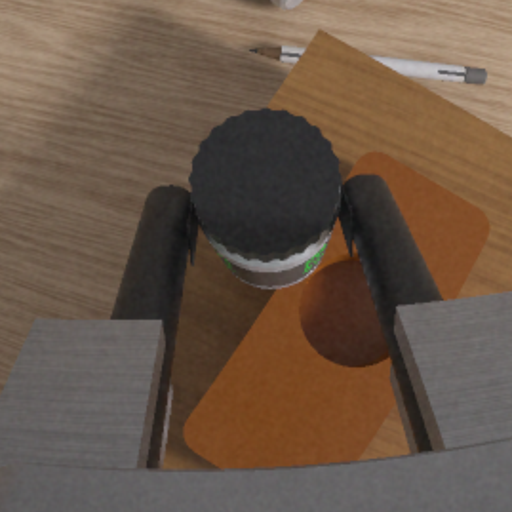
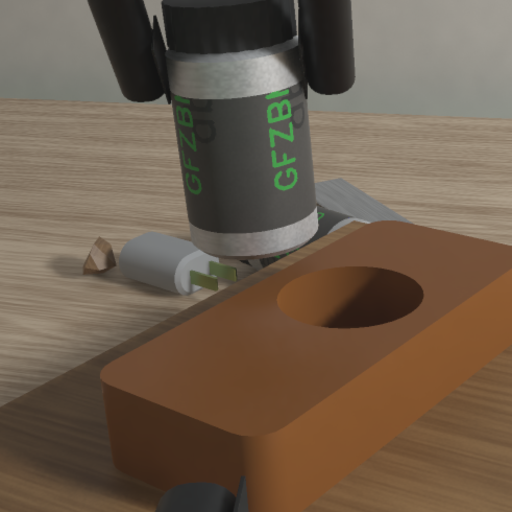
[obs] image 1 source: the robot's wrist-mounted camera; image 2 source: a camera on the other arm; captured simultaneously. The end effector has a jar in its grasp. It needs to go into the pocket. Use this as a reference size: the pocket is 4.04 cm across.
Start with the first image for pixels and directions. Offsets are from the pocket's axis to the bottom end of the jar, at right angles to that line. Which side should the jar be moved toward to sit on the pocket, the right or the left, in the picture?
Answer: right
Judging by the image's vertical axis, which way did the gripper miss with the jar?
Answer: Up
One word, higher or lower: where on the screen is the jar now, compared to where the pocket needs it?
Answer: higher
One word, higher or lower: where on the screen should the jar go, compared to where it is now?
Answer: lower
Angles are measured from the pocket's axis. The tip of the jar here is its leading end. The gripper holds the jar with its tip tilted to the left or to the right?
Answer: The tip is tilted to the right.
